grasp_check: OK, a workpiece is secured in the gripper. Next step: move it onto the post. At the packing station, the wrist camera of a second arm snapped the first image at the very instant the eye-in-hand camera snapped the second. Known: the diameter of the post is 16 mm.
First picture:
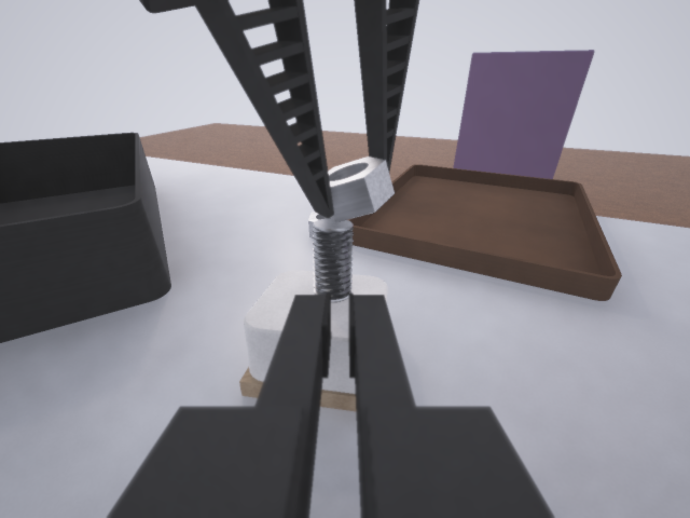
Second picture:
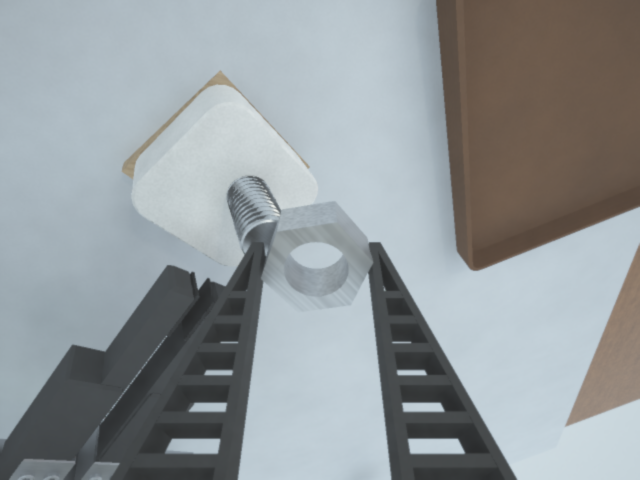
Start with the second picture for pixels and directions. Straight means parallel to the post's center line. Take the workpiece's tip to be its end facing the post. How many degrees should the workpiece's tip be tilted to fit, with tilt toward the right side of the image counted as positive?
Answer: -16°
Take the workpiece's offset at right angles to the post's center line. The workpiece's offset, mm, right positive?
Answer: 12.6 mm
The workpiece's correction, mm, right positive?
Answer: -12.6 mm
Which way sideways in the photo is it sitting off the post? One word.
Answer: right
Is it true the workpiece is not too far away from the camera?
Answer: No
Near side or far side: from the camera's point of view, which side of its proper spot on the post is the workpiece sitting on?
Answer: Far side
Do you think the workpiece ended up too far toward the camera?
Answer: No
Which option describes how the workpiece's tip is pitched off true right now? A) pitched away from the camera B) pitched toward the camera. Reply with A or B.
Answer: A
